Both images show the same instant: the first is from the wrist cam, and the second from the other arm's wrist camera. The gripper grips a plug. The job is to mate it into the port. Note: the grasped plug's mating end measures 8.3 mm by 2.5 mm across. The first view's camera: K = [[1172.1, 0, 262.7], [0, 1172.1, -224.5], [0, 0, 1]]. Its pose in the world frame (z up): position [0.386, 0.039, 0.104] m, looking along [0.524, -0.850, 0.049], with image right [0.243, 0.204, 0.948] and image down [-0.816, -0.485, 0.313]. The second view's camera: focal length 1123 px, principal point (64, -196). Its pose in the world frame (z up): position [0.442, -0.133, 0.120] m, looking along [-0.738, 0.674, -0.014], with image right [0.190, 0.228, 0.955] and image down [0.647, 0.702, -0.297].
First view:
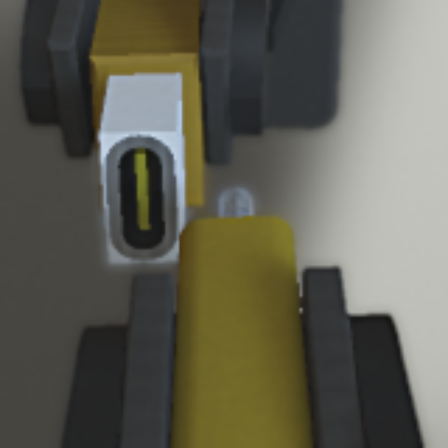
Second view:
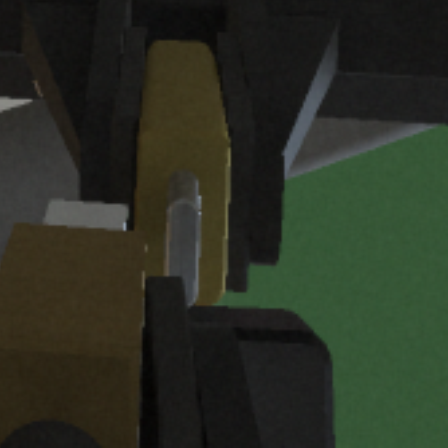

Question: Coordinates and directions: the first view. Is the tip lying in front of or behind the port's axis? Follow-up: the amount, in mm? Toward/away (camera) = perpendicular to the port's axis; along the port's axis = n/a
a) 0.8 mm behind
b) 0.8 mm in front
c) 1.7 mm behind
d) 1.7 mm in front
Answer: a
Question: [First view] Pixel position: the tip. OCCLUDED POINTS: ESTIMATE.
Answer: (236, 233)
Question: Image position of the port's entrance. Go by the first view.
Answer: (141, 199)
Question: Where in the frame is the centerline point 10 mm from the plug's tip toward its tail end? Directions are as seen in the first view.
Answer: (239, 334)
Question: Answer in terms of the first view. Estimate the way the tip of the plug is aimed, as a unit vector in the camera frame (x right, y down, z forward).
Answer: [-0.04, -0.29, 0.96]
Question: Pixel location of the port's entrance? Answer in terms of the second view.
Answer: (85, 279)
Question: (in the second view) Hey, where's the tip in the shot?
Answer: (182, 254)
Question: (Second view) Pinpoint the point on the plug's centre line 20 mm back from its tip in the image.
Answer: (180, 165)
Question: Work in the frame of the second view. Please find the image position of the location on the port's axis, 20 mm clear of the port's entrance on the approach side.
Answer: (102, 184)
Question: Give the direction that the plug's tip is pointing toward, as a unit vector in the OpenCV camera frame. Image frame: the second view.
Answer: [-0.09, 0.01, -1.00]
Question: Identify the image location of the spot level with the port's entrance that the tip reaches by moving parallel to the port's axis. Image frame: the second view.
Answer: (183, 270)
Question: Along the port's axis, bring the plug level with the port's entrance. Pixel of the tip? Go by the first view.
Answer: (236, 209)
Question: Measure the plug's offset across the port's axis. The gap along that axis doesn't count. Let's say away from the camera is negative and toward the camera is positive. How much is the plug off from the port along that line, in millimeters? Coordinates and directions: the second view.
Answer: +1.5 mm
